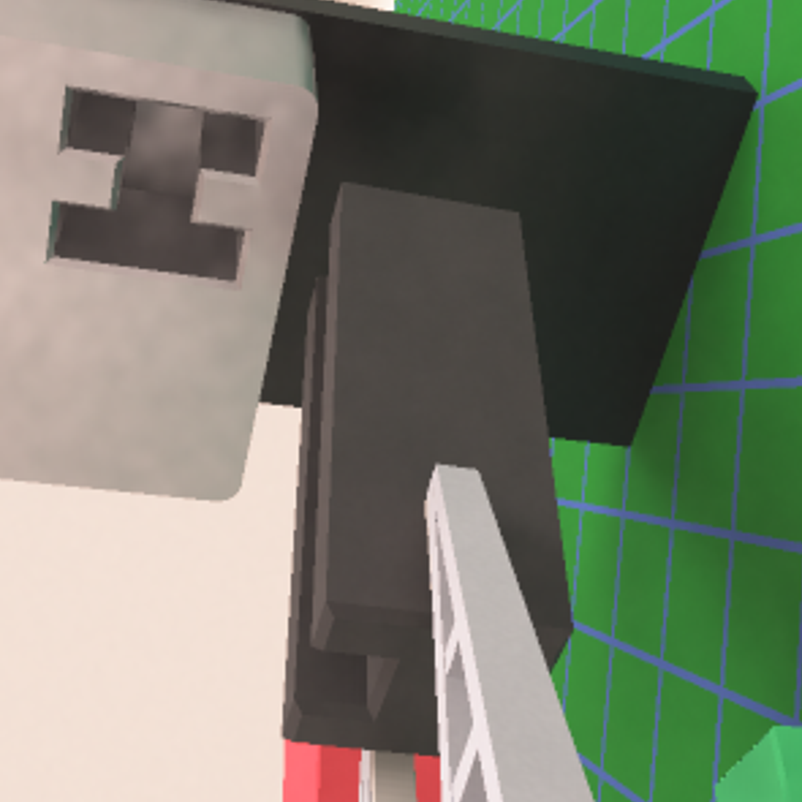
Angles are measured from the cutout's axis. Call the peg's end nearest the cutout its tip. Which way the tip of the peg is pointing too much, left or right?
It points too much to the right.

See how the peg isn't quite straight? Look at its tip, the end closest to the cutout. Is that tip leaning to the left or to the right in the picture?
Right

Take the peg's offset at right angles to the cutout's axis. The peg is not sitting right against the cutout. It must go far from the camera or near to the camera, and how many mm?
Near to the camera, by 11.0 mm.

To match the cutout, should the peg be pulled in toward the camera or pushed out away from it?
Pulled in

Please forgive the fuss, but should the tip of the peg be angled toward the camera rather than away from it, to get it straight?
No

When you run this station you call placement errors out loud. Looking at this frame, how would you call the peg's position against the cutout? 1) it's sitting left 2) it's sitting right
2

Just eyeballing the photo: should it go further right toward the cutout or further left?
It should go further left.

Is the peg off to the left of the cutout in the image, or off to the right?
It's off to the right.
